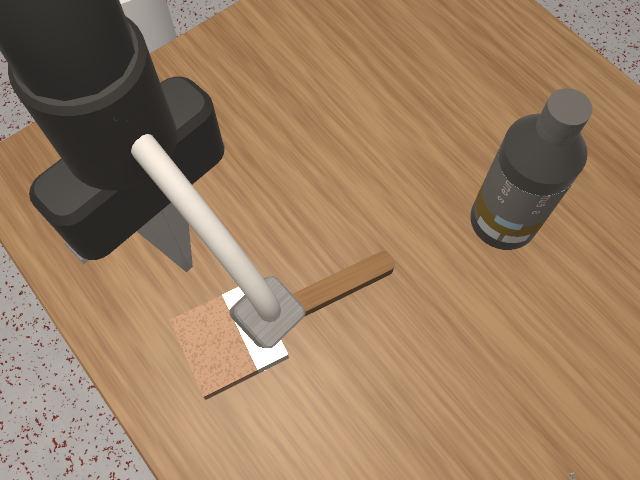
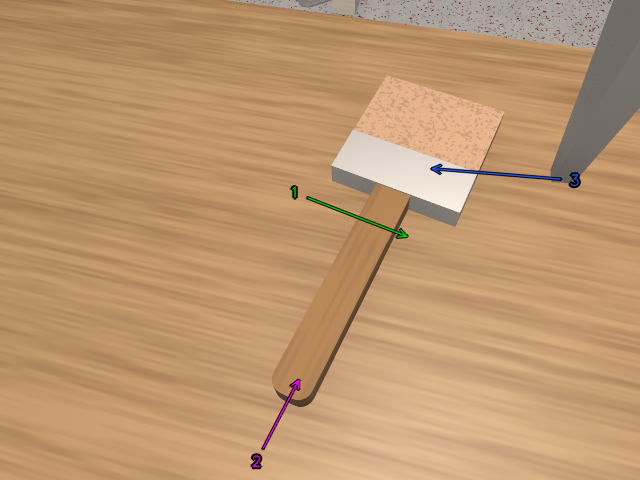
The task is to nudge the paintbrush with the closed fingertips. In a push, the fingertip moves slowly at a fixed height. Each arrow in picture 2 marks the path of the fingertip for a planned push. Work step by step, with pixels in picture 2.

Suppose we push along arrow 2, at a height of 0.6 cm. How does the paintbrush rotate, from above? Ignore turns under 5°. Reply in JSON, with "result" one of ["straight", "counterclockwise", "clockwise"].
Center of mass: (396, 188)
Path: (263, 448) to (298, 380)
Looking along the push, its line passes 0.1 cm right of the center of mass.
That leaves almost no lever to turn it.
Answer: {"result": "straight"}
